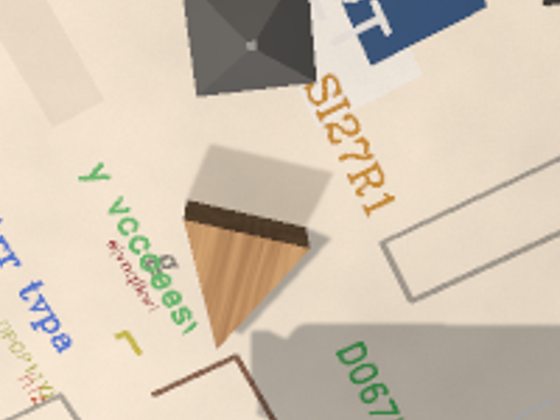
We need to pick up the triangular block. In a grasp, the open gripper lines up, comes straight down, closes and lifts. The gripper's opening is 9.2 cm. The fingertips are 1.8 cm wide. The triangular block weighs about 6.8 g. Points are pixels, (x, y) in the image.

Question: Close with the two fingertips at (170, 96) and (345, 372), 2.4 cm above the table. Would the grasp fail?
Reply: Yes
